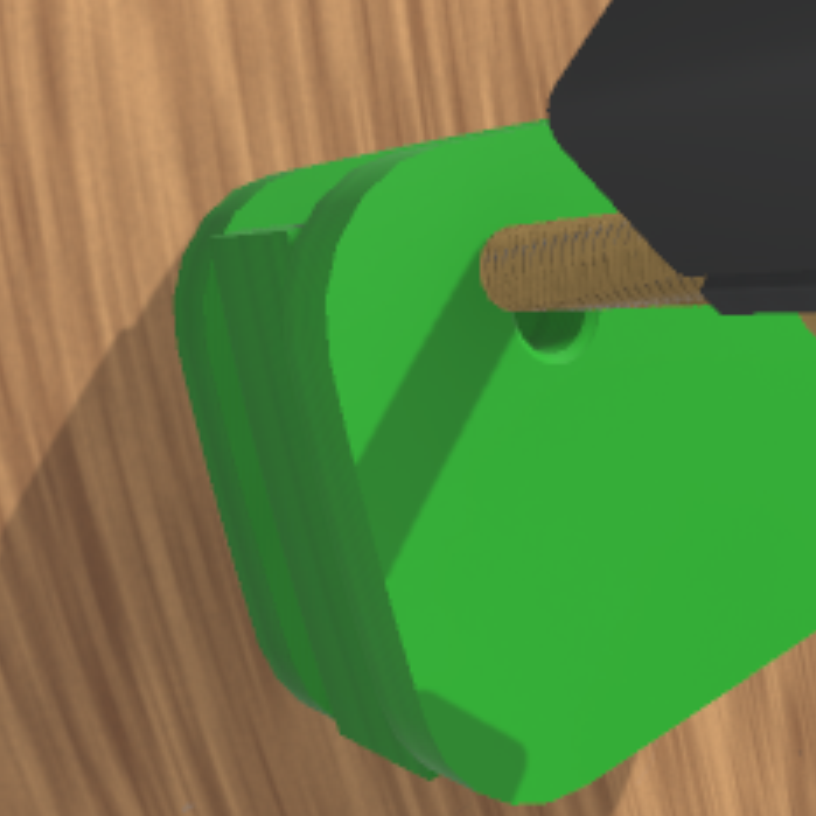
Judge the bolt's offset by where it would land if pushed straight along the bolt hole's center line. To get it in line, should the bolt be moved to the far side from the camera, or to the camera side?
To the far side from the camera, 4 mm.

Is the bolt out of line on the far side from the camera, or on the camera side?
On the camera side, 4 mm.

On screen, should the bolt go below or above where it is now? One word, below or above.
below

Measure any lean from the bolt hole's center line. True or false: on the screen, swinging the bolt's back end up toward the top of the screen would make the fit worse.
True

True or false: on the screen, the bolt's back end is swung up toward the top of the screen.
True

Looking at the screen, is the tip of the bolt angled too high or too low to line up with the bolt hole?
Too low
